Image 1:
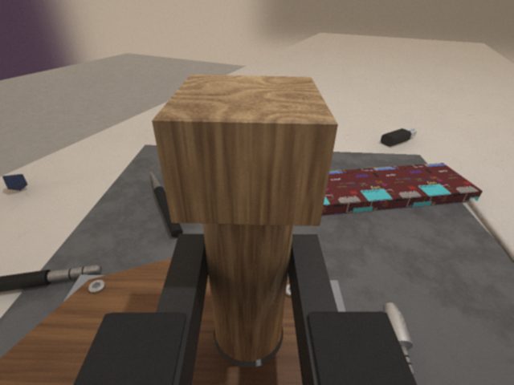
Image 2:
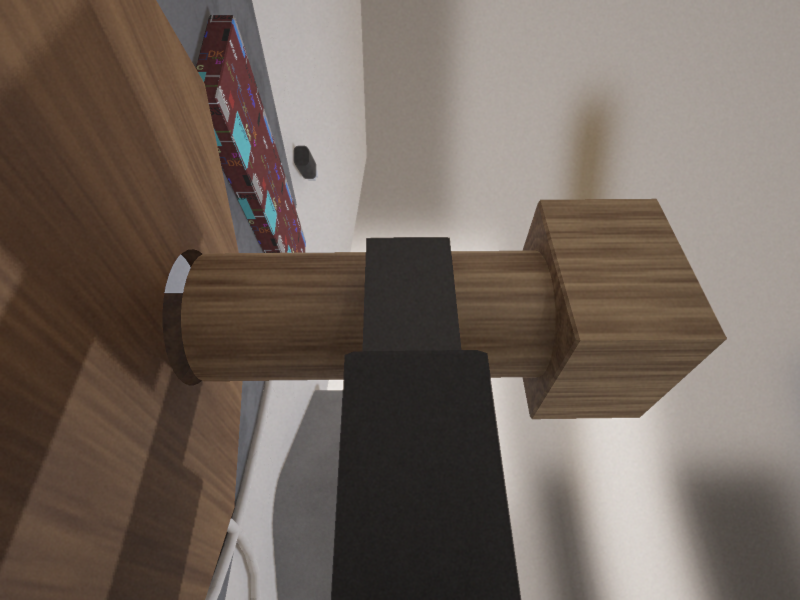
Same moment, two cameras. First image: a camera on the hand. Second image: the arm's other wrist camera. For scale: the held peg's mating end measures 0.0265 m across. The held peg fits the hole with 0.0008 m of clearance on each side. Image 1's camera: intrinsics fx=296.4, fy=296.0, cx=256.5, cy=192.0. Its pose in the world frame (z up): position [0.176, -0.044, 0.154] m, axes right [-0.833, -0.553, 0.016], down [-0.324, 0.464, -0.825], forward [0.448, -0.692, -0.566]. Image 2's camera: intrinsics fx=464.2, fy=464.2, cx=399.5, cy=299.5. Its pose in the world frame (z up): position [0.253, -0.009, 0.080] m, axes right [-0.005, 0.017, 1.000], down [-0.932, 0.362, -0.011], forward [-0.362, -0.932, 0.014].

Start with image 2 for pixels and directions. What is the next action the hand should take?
It's lined up and straight, so slide it straight in.
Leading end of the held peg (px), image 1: (248,327)
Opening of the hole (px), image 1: (248,331)
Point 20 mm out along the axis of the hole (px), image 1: (248,300)
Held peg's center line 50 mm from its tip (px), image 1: (248,234)
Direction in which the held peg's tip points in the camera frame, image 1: [-0.02, 0.82, 0.57]
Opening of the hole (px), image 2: (195,316)
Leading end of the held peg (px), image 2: (210,317)
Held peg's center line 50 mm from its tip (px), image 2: (449,314)
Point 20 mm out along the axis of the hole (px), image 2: (292,315)
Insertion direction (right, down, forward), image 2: [-1.00, 0.01, -0.01]
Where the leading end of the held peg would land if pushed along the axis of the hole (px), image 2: (195,317)
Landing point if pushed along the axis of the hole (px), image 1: (248,331)
